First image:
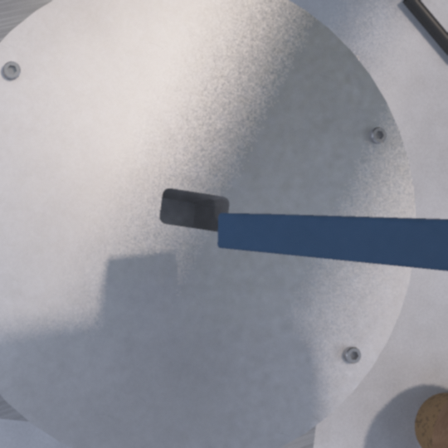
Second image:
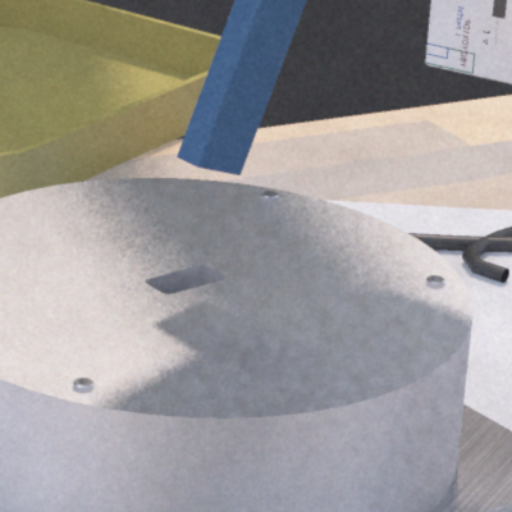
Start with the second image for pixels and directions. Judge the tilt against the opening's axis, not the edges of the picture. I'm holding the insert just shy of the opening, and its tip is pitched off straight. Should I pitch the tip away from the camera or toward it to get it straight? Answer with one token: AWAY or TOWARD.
AWAY
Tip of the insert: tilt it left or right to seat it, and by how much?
Right by 17°
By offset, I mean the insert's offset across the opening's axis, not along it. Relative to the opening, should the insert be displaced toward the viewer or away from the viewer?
Away from the viewer
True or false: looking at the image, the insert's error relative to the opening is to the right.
True
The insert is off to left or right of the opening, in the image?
Right
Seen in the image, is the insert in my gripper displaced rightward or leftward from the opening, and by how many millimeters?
Rightward, 4.1 mm
